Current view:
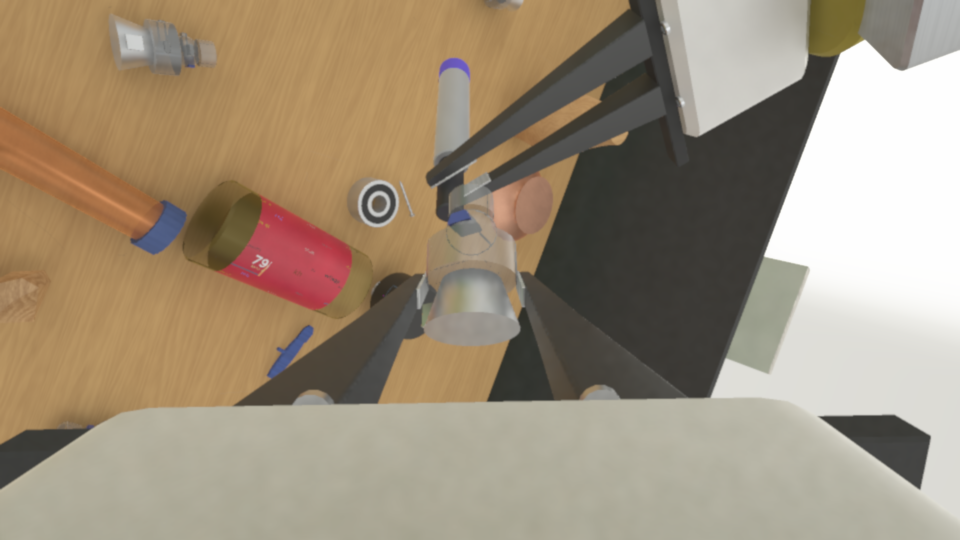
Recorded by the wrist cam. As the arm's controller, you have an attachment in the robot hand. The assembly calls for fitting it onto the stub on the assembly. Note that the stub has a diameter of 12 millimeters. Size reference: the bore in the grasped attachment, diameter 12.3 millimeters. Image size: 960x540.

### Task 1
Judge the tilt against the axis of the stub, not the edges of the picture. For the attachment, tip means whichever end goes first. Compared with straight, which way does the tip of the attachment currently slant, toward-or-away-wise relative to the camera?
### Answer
Toward the camera

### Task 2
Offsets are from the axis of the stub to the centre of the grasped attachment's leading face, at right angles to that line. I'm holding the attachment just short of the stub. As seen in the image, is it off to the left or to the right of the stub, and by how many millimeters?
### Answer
To the right, 8.4 mm

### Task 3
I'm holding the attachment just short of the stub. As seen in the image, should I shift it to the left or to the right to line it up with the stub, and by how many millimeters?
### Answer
To the left, 8.4 mm

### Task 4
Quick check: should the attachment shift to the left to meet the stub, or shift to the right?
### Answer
It should shift to the left.

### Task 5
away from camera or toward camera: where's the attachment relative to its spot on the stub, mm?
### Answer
toward camera, 21.5 mm
